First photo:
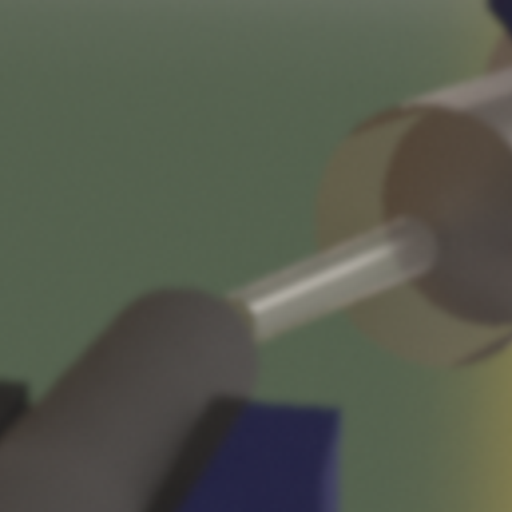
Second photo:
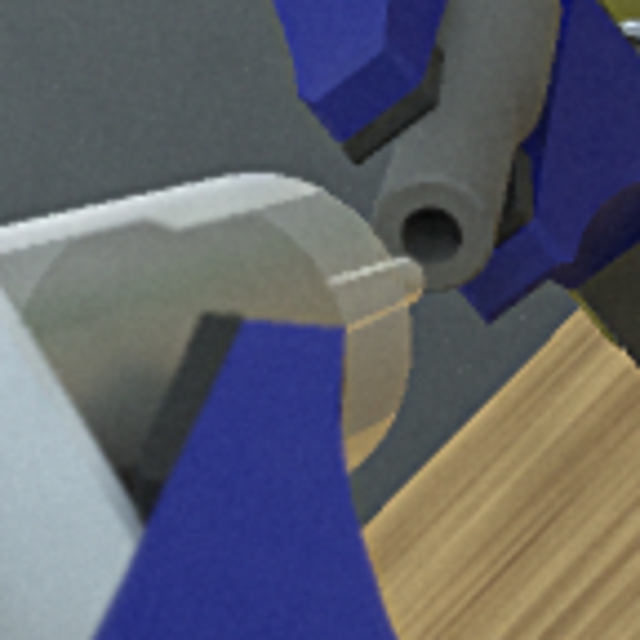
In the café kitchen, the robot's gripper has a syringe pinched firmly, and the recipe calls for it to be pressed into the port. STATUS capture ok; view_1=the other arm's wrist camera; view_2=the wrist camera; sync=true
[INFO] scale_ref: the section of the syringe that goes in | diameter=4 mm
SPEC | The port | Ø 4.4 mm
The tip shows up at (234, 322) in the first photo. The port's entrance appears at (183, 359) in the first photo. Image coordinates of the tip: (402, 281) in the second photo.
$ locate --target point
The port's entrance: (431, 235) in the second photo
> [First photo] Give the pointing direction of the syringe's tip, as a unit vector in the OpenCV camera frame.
[-0.34, 0.13, -0.93]

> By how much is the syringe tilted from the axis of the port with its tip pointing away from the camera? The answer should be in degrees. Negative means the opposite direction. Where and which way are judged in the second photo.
11

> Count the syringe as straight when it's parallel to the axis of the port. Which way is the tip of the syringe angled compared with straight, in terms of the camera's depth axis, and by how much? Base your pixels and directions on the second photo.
Away from the camera, 11°

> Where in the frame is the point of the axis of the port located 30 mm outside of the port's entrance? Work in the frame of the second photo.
(377, 424)

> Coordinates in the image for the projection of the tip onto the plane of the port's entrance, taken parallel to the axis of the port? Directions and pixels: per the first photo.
(197, 370)

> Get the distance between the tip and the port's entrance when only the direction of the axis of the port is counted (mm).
8.9 mm

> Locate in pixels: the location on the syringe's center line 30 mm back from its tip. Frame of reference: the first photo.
(466, 220)

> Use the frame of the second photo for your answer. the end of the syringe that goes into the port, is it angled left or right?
right

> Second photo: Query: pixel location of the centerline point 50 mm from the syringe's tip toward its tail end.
(61, 411)

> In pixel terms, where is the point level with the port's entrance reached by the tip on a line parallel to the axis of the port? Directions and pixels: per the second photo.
(417, 231)

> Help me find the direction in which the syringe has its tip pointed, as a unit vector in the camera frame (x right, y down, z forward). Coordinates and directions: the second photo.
[0.26, 0.02, 0.97]

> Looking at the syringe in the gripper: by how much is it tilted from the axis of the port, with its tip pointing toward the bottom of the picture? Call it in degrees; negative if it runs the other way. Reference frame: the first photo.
-3

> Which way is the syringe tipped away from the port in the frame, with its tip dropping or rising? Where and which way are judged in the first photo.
rising
